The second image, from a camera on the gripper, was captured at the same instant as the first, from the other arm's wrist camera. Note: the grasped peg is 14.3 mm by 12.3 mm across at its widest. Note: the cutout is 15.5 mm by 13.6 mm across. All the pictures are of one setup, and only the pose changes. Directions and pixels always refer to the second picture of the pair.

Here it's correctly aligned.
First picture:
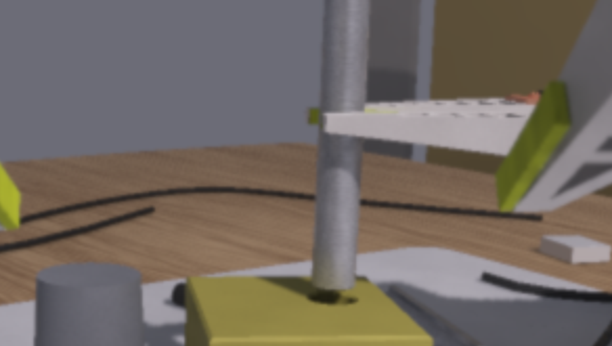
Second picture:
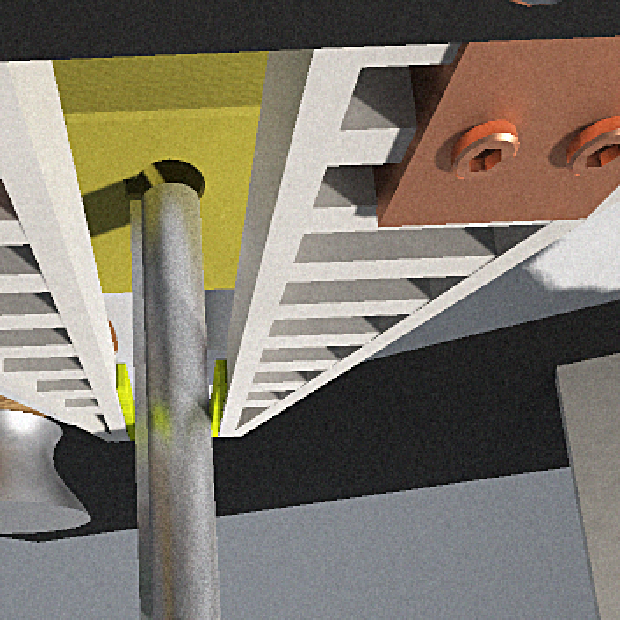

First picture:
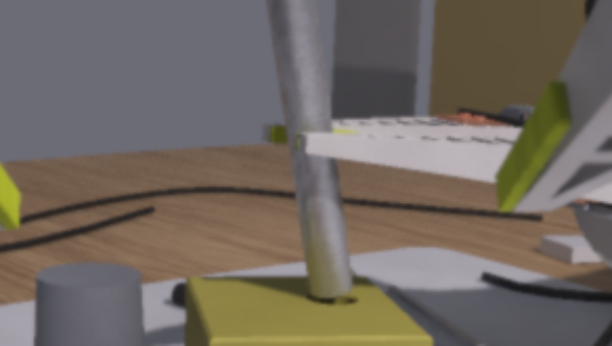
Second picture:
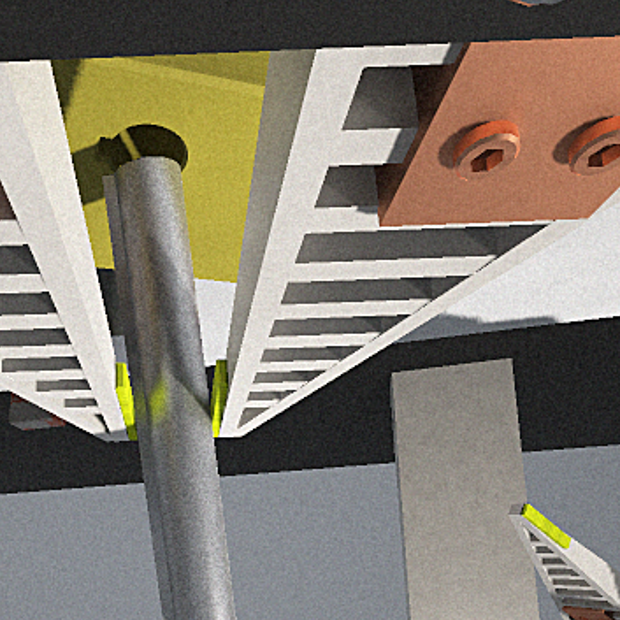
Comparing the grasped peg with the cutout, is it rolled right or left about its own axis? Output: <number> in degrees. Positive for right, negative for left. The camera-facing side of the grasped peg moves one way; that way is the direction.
-14
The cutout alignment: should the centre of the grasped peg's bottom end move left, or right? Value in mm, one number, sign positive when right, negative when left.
0
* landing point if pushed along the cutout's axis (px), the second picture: (146, 158)
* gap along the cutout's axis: 3 mm

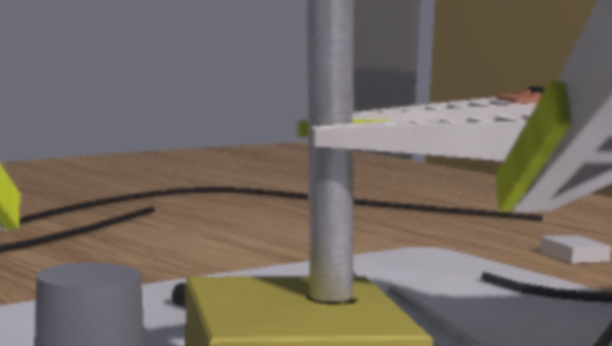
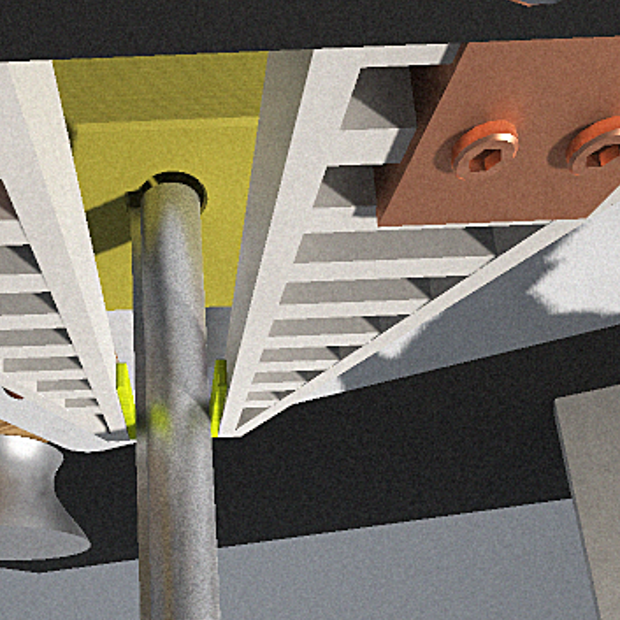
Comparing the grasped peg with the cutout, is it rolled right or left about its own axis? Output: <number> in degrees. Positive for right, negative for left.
-18
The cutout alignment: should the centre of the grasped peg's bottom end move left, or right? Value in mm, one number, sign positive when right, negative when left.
0
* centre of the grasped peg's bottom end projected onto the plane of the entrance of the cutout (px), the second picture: (169, 201)
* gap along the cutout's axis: 0 mm

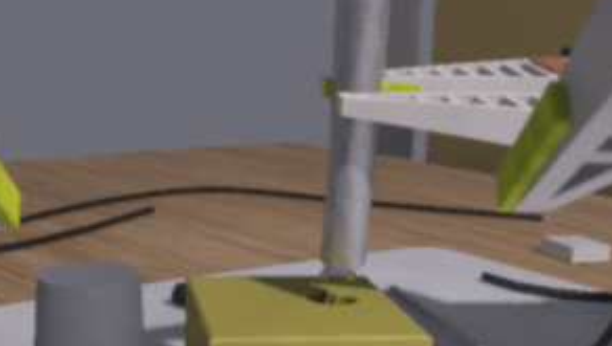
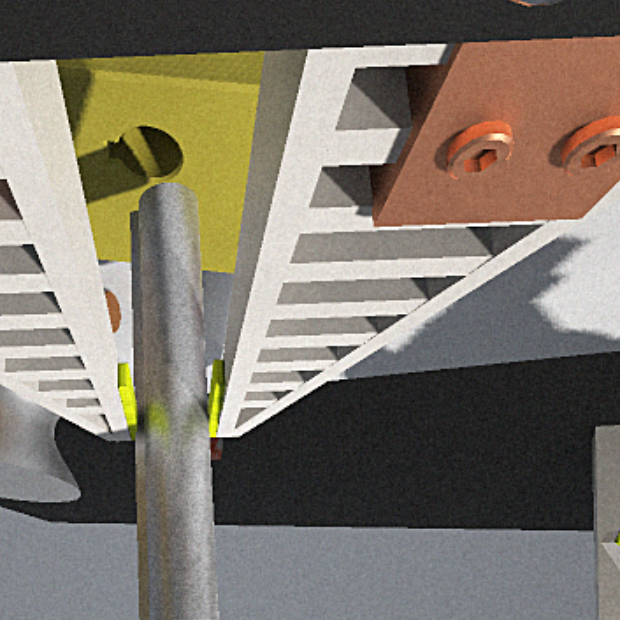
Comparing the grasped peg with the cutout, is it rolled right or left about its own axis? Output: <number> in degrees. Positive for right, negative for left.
-24
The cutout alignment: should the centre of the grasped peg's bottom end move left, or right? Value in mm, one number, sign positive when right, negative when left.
-6
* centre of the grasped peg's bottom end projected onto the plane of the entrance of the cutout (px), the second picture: (175, 155)
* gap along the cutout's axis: 12 mm

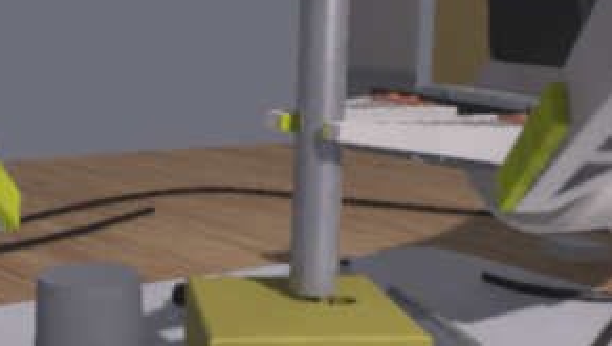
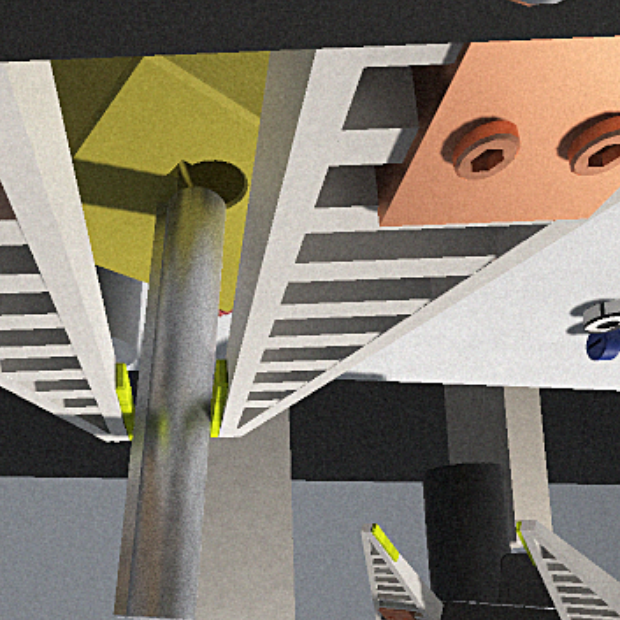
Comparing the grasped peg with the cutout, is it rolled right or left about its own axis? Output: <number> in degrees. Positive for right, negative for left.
-39
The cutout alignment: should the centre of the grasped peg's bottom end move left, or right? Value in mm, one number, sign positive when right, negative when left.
3
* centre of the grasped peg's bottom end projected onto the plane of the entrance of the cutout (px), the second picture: (196, 202)
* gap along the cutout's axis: 1 mm
